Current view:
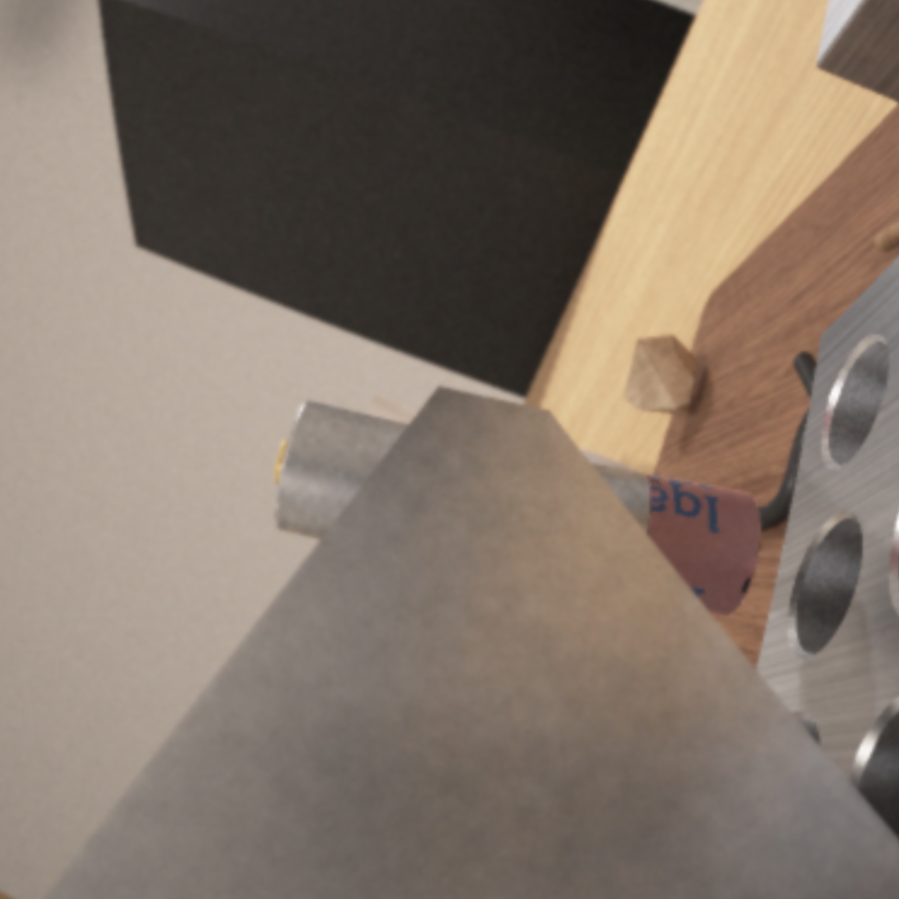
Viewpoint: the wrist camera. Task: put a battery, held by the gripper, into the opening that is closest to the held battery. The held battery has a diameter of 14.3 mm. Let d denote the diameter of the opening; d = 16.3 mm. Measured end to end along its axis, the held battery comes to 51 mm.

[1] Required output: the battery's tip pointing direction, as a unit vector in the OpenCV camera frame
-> [0.97, 0.23, 0.09]
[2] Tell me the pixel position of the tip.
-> (737, 553)
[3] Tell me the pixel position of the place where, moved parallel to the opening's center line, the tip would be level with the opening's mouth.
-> (822, 579)
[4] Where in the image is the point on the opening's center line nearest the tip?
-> (737, 558)
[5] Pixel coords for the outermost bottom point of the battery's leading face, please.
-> (725, 615)
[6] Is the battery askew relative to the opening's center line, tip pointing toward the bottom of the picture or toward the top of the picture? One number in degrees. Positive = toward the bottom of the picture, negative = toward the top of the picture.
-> -8
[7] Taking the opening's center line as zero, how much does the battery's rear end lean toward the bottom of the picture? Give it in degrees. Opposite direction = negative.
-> +8
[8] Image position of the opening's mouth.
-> (823, 583)
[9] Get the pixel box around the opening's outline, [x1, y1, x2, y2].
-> [790, 517, 859, 651]
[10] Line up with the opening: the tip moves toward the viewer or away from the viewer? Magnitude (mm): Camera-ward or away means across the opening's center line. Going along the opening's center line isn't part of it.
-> toward, 1 mm
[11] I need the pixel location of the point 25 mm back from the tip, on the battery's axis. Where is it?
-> (519, 515)
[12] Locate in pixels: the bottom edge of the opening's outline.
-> (800, 650)
